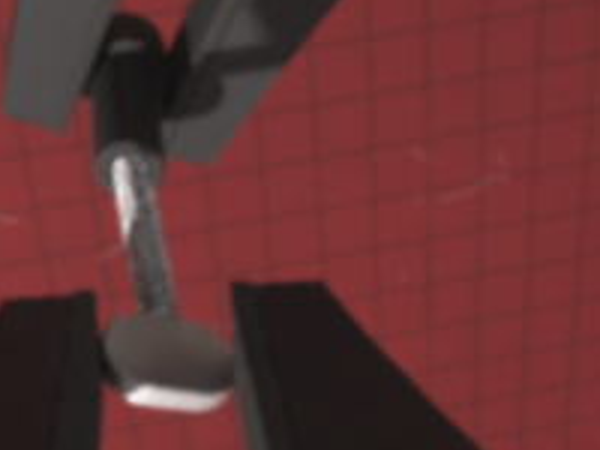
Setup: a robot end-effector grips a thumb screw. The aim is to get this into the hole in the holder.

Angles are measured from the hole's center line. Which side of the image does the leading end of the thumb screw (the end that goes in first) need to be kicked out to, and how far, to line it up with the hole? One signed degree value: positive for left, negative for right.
-4°
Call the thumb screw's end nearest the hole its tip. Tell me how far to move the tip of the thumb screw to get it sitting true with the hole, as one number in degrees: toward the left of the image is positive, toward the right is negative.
-4°
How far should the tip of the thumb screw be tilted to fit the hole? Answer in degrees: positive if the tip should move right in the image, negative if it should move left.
+4°
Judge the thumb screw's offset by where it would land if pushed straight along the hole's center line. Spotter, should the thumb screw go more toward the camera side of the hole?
No
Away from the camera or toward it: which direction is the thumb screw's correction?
Away from the camera.
